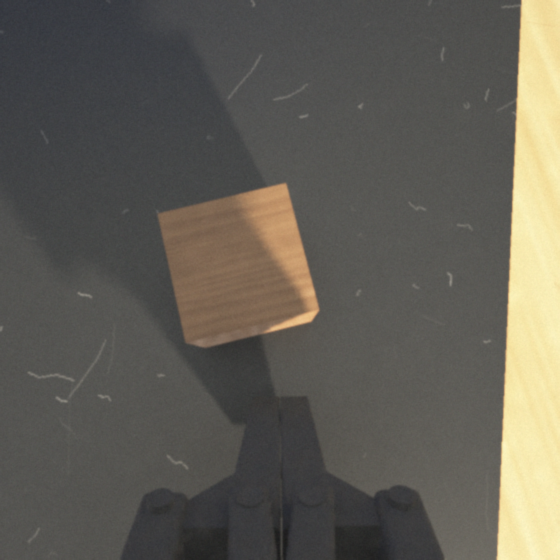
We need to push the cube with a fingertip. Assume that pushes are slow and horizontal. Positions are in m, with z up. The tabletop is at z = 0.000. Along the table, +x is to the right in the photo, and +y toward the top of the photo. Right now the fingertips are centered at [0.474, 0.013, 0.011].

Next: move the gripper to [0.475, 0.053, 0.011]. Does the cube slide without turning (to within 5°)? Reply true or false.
false

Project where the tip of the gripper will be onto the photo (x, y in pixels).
[286, 278]

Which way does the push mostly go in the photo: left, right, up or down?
up

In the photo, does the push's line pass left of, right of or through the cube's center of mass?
Right of it

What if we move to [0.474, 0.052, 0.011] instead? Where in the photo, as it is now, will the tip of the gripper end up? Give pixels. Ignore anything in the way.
[280, 282]

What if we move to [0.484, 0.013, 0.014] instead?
[324, 438]
